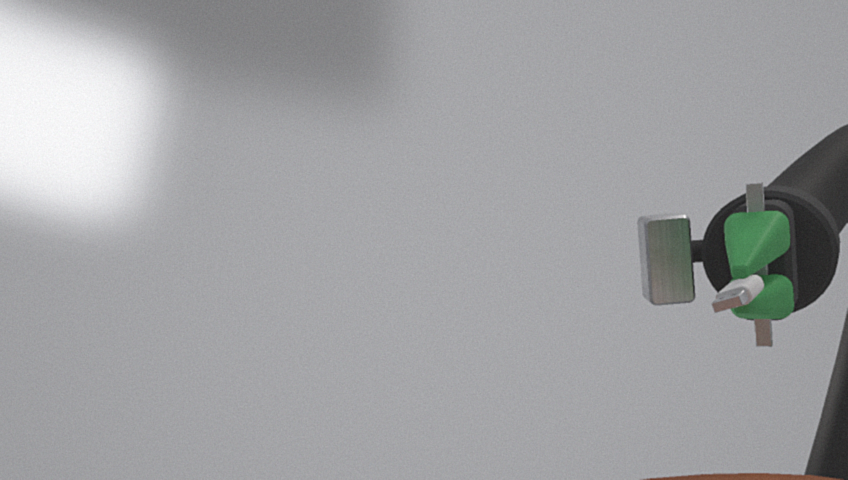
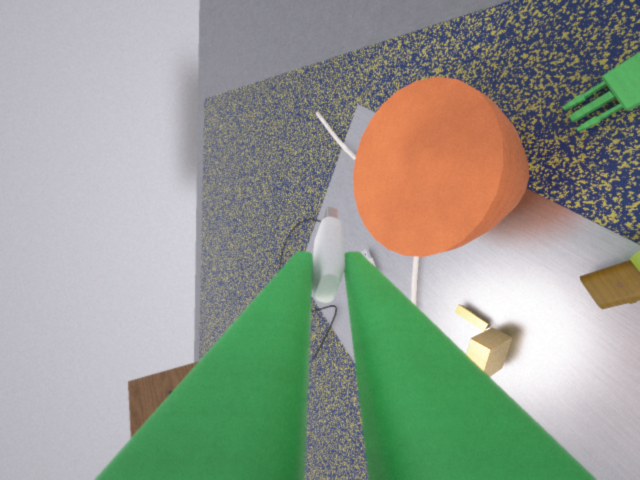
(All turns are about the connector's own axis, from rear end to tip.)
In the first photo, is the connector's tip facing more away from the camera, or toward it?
toward
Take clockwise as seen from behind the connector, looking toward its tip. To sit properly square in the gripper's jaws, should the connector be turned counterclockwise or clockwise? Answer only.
counterclockwise
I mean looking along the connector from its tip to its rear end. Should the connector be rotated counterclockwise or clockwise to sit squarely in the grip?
clockwise
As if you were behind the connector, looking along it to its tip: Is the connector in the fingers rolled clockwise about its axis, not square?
yes
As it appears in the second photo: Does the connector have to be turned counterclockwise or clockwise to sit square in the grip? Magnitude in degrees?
counterclockwise, 16.7°
